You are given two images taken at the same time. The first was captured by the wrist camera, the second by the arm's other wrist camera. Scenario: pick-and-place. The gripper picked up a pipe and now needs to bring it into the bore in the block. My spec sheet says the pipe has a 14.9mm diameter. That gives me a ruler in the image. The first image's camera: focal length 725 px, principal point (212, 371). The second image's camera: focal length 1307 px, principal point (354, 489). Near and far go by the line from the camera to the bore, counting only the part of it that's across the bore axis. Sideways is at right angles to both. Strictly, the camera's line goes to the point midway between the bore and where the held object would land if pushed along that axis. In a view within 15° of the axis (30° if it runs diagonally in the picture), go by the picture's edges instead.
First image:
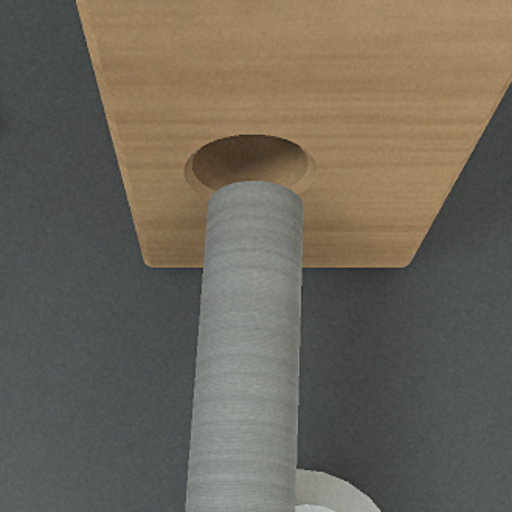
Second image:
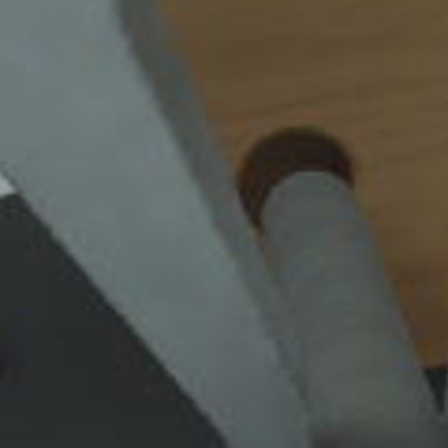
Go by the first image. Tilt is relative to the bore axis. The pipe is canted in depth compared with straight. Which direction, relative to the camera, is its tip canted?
Away from the camera
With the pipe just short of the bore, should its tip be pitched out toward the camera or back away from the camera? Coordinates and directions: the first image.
Out toward the camera
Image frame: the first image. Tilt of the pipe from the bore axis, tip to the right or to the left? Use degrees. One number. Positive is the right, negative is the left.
3
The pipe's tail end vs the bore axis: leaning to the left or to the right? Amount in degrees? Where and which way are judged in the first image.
3 deg left
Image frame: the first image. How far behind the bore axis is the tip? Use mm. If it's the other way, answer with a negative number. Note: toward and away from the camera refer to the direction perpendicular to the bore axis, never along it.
2.8
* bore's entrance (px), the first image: (249, 173)
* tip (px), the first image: (255, 208)
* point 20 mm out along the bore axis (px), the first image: (250, 293)
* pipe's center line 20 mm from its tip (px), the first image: (249, 326)
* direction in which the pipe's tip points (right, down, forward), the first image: [0.06, -0.94, 0.32]
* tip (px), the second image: (311, 219)
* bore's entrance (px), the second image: (298, 192)
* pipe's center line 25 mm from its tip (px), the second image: (329, 283)
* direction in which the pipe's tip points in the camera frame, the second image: [-0.13, -0.52, 0.85]
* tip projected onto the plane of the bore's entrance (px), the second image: (306, 208)
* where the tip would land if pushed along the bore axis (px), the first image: (255, 183)
